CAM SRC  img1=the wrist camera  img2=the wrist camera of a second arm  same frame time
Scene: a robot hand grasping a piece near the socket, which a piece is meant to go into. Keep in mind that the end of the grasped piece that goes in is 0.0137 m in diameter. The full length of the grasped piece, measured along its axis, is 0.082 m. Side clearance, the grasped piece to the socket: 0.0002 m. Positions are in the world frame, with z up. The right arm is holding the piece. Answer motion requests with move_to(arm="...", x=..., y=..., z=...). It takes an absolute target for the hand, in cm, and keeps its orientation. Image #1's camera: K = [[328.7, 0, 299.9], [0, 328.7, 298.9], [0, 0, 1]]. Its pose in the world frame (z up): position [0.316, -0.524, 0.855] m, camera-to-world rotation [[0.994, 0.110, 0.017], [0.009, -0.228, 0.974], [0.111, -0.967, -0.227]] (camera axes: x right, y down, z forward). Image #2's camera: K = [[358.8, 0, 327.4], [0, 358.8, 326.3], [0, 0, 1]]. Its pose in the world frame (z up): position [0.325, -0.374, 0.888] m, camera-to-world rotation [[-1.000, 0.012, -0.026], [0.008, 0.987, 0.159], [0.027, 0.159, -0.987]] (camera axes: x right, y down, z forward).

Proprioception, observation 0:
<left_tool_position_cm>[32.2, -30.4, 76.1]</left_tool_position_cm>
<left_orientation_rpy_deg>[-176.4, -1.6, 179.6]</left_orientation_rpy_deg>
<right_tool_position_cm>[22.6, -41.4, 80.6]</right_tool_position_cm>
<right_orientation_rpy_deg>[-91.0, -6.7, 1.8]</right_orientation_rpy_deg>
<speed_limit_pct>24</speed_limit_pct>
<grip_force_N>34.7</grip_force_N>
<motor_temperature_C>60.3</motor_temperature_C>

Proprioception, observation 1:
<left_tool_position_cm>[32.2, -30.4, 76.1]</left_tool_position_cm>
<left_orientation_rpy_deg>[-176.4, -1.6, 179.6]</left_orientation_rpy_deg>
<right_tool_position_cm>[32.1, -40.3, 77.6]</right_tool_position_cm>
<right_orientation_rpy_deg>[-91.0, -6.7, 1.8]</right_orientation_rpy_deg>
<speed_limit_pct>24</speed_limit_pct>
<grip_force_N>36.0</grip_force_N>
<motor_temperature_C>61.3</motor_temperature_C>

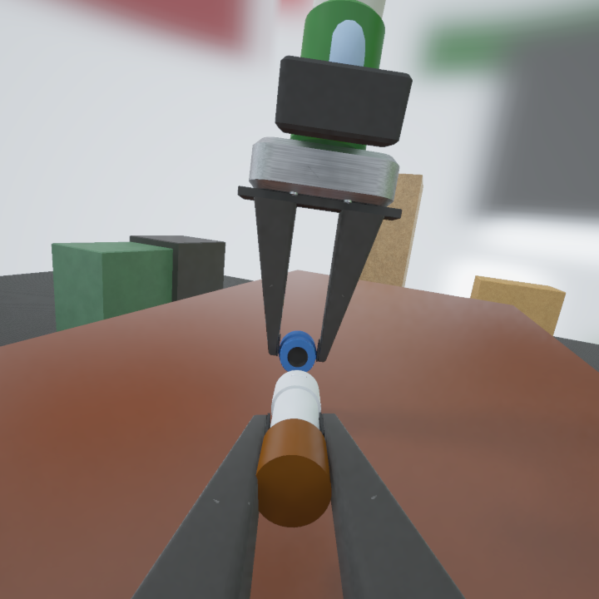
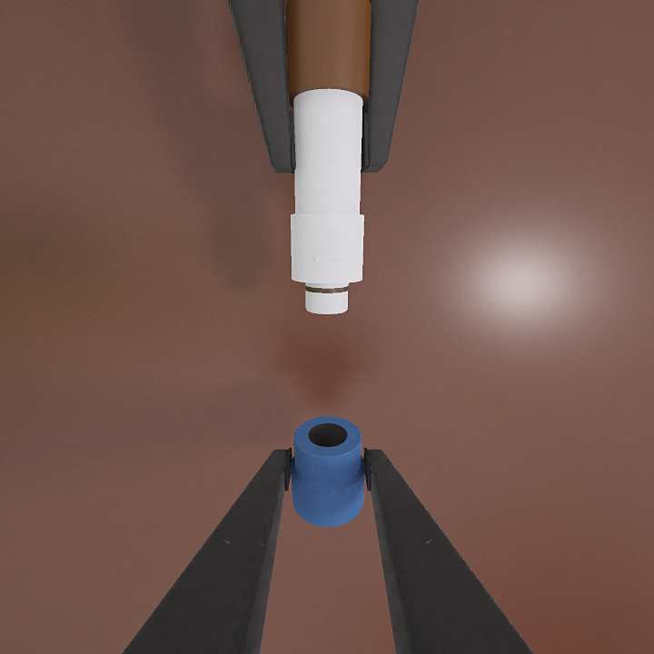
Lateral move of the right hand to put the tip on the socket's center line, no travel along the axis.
move_to(arm="right", x=32.1, y=-40.2, z=78.0)
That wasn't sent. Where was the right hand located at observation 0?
[22.6, -41.4, 80.6]
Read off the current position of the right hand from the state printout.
[32.1, -40.3, 77.6]
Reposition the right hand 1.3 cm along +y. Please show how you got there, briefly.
Now at [32.1, -40.3, 77.6]
Move by [0.0, 1.3, 0.0]
x: 32.1 + 0.0 = 32.1
y: -40.3 + 1.3 = -39.0
z: 77.6 + 0.0 = 77.6
=> move_to(arm="right", x=32.1, y=-39.0, z=77.6)
